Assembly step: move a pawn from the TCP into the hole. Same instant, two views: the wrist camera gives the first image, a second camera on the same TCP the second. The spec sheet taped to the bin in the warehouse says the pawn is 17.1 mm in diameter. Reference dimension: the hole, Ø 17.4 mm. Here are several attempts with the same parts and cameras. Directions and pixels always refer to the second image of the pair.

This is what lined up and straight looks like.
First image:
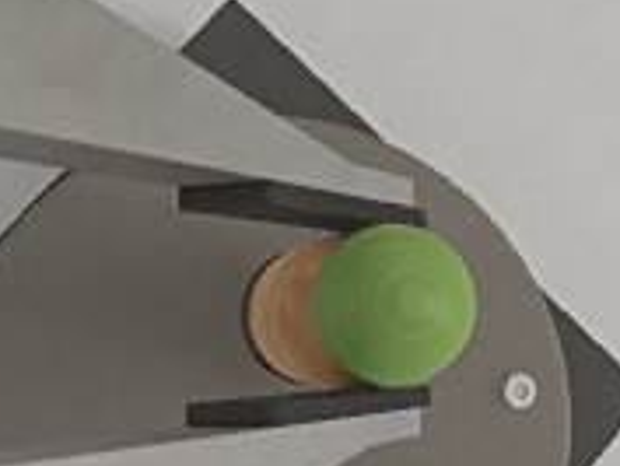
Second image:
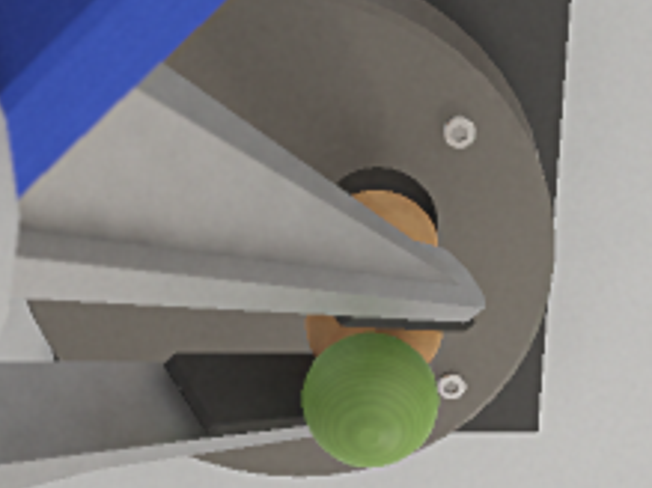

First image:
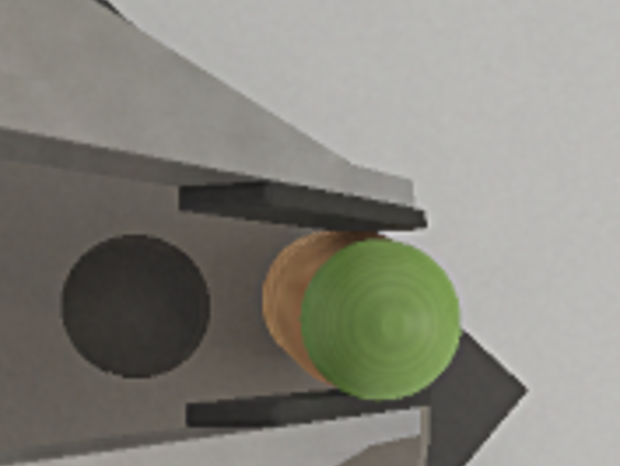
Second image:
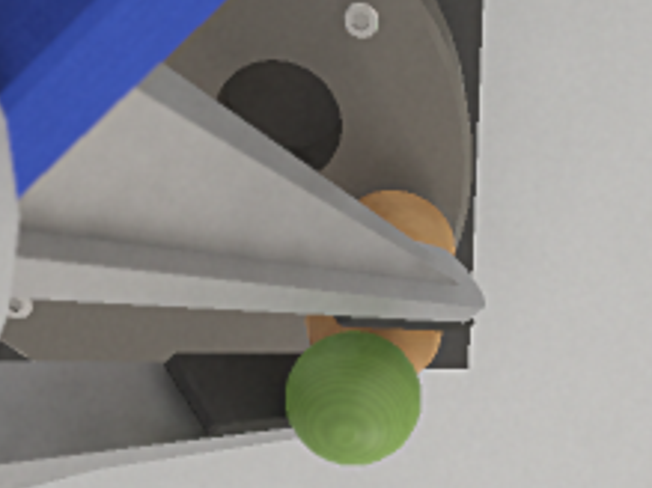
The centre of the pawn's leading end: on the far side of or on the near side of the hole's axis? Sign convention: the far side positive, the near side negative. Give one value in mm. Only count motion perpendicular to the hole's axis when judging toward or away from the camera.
14

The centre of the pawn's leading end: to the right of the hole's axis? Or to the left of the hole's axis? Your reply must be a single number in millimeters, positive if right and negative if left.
18

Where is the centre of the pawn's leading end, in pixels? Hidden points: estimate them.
[395, 245]

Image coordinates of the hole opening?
[278, 123]

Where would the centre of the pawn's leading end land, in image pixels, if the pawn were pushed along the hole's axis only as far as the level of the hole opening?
[395, 238]

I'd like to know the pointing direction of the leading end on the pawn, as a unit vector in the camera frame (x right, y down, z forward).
[0.02, -0.51, 0.86]

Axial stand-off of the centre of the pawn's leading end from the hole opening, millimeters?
2 mm

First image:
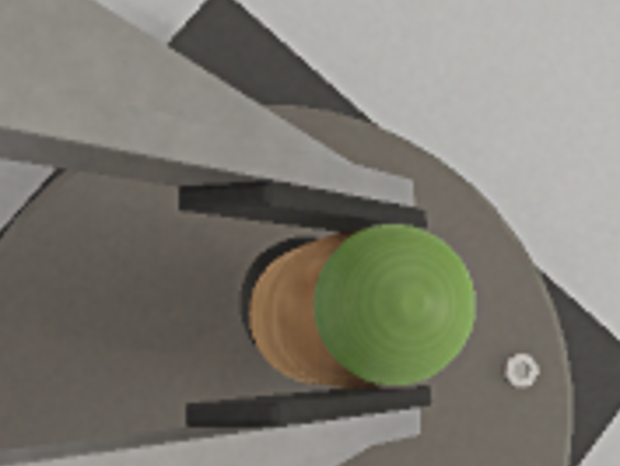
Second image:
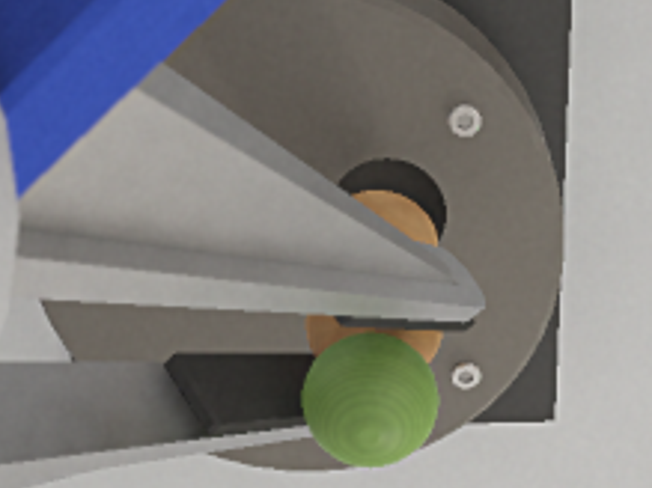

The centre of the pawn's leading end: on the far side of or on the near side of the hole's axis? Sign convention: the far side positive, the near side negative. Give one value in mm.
1

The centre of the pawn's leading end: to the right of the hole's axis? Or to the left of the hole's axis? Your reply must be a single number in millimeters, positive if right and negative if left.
-1

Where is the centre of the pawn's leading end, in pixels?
[378, 245]

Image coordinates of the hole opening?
[388, 213]

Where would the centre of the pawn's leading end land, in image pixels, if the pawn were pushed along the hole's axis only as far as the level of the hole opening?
[379, 220]

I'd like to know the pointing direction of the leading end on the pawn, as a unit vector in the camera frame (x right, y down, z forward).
[-0.08, -0.52, 0.85]

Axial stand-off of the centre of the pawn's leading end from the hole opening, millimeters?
9 mm

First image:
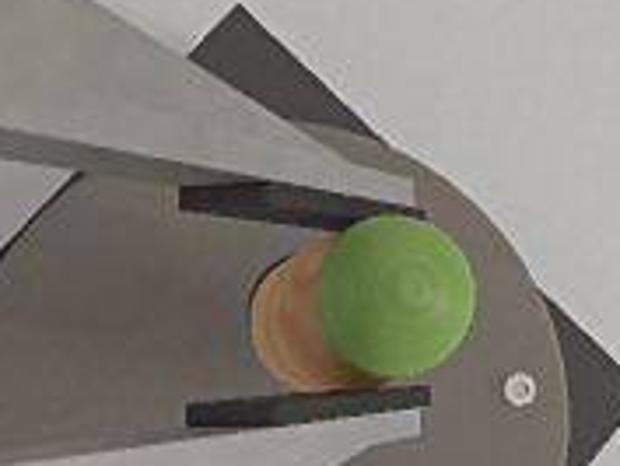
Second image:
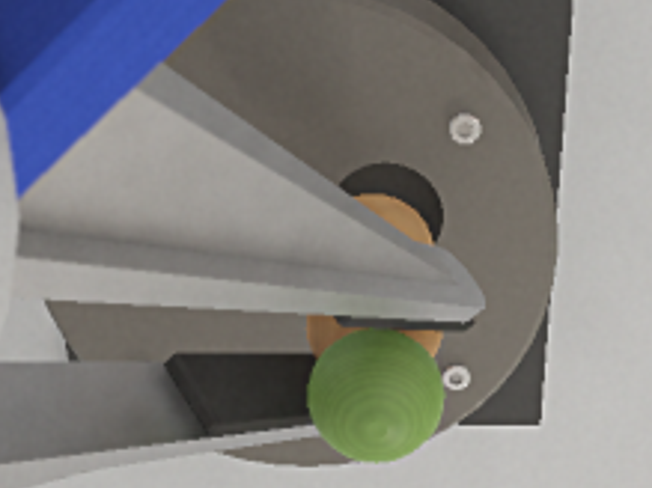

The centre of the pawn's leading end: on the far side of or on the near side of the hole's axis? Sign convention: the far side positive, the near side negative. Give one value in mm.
0

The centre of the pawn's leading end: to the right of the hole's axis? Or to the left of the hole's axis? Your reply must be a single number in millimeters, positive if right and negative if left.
-2

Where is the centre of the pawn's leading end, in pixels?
[373, 249]

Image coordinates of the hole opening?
[386, 216]

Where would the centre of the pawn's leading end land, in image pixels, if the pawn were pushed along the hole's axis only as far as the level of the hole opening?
[375, 215]

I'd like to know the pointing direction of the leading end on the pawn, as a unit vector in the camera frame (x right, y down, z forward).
[-0.12, -0.49, 0.86]

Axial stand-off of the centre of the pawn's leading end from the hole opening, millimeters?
13 mm

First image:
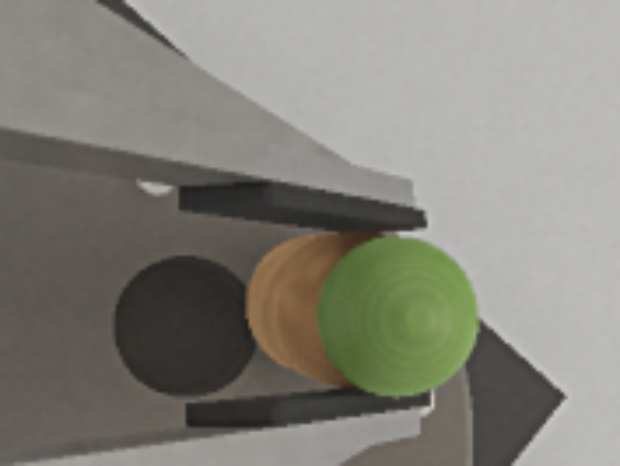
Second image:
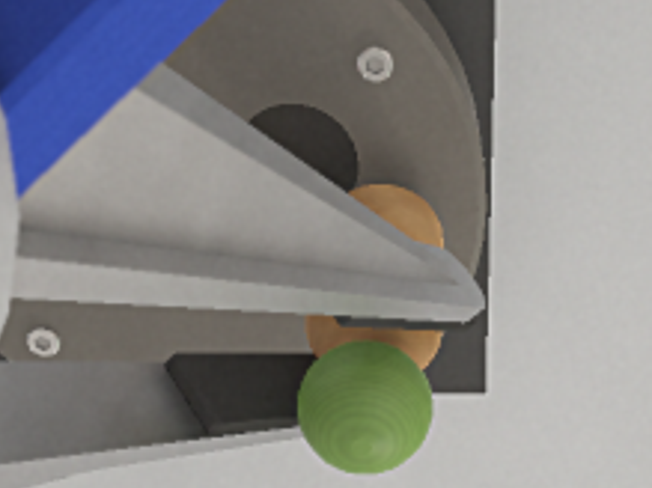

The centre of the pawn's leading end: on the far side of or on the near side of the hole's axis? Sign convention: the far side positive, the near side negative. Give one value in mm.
8

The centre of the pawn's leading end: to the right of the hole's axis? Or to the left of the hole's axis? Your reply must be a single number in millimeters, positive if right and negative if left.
13

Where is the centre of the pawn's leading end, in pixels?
[383, 238]

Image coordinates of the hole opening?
[295, 164]

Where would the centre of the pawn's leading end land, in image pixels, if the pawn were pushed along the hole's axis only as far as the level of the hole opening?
[383, 228]

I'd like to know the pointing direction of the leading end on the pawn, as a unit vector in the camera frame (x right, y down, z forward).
[-0.05, -0.56, 0.83]

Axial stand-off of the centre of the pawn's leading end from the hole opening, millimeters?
3 mm

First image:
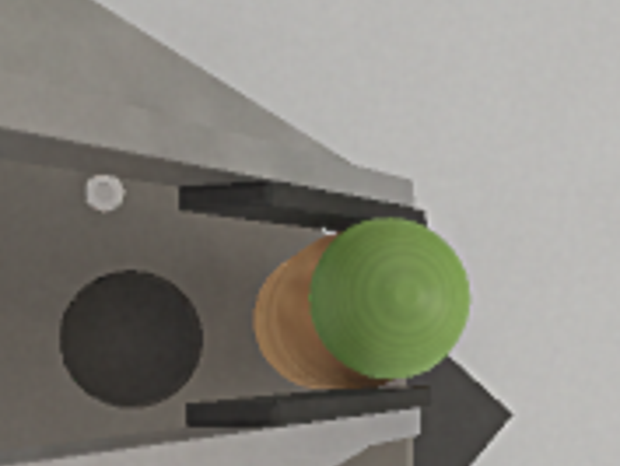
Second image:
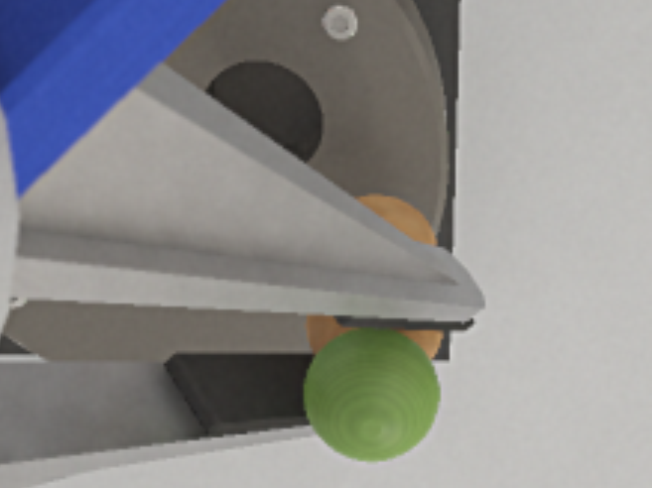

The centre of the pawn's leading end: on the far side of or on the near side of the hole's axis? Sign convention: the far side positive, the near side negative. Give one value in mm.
12

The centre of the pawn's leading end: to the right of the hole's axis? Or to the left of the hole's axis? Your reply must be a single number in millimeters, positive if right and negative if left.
19

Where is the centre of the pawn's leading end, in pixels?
[377, 250]

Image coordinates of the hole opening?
[261, 121]

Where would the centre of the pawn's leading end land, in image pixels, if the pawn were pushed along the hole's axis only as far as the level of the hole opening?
[379, 223]

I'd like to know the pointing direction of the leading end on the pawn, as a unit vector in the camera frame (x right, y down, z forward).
[-0.09, -0.48, 0.87]

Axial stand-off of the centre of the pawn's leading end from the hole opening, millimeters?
10 mm
